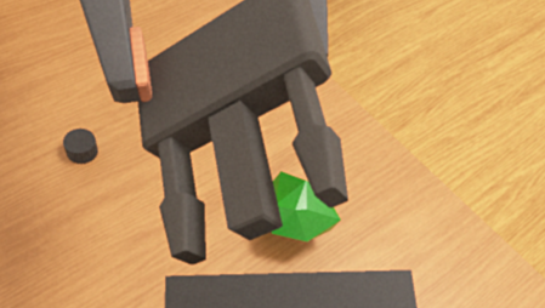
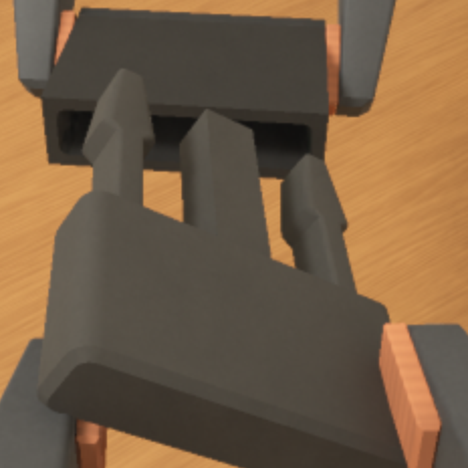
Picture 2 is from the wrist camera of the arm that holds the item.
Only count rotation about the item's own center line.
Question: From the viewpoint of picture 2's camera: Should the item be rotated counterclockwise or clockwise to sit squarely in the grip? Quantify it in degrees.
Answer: Counterclockwise, 31.3°

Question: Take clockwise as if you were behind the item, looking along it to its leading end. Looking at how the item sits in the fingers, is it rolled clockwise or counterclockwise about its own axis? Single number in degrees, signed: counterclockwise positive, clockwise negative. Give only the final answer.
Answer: -31.3

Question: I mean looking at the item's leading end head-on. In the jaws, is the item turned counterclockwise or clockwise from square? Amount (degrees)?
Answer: Counterclockwise, 31.3°

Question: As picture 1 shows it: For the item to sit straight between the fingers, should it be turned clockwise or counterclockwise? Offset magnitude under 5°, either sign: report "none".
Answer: Clockwise
